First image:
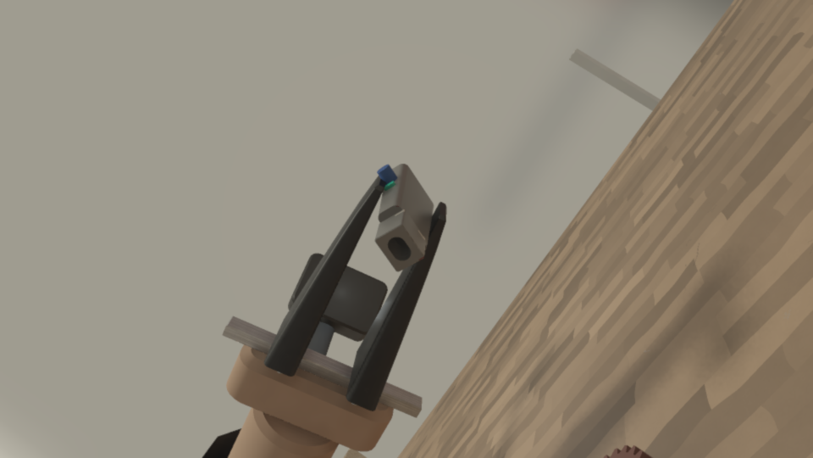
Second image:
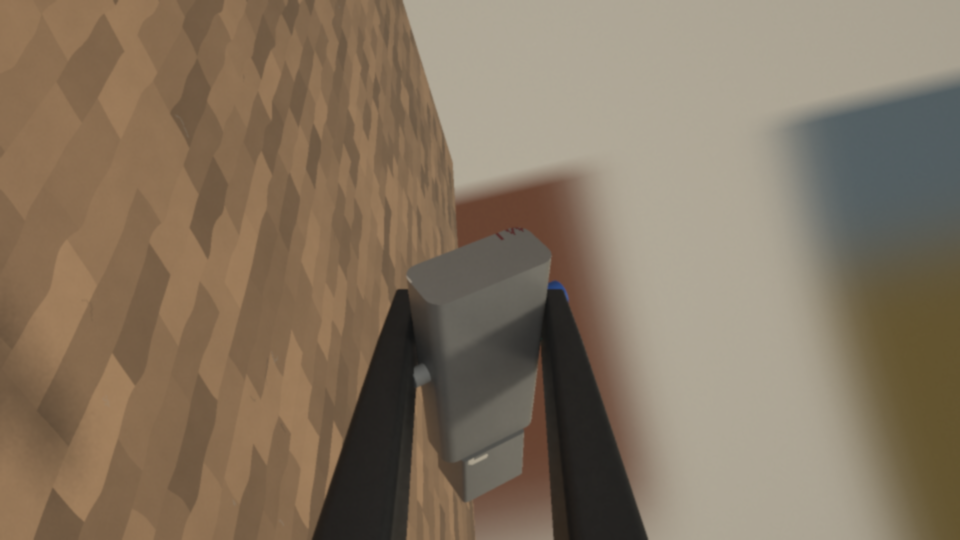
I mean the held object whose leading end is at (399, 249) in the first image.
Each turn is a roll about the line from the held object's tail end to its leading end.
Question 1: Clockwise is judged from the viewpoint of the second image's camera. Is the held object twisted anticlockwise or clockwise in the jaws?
anticlockwise
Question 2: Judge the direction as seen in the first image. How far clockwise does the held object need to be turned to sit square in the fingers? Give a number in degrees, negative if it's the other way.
-31.8
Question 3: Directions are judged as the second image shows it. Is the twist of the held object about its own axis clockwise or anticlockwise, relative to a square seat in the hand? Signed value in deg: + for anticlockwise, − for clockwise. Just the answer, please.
+31.8
